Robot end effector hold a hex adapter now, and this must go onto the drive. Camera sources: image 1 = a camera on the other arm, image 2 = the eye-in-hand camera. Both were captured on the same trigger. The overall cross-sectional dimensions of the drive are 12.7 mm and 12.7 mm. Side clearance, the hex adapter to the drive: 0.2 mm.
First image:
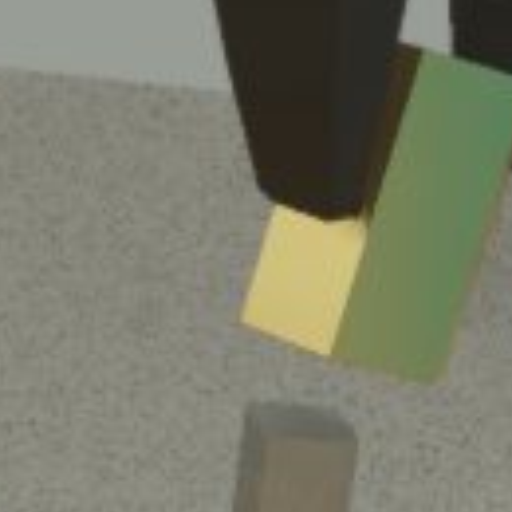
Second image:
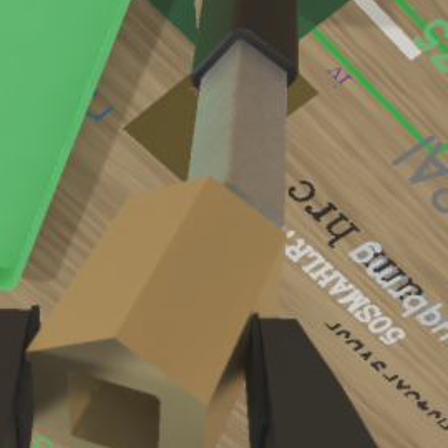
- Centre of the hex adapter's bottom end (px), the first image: (344, 350)
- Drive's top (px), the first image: (302, 421)
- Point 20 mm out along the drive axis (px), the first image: (323, 272)
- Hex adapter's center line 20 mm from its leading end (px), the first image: (392, 199)
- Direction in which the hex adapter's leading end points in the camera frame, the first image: [-0.28, 0.94, 0.21]
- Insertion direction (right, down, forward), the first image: [-0.11, 0.91, 0.40]
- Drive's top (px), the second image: (232, 225)
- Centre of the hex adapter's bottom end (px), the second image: (204, 250)
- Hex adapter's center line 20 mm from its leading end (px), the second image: (161, 330)
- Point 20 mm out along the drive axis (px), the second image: (226, 304)
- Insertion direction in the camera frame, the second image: [0.13, -0.62, 0.77]
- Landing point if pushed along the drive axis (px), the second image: (208, 213)
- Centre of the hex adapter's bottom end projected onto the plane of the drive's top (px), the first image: (334, 420)
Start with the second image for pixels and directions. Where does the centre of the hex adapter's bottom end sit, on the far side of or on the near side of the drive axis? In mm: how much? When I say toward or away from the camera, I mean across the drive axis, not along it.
1.9 mm to the near side
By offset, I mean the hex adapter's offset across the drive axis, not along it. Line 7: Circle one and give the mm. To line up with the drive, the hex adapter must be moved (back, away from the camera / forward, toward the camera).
Back, away from the camera, 1.9 mm
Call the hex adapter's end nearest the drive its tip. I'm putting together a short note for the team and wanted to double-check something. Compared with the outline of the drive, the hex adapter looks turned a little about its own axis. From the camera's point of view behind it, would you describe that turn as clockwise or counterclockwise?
Counterclockwise
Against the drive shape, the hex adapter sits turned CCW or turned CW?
CCW
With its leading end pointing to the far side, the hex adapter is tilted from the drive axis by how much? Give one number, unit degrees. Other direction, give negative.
-0.5
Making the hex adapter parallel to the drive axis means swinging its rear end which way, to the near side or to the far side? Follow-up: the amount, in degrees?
0.5° to the near side
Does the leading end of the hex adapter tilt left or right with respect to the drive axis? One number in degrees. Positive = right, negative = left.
14.8
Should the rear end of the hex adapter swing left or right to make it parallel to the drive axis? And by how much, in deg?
14.8° right
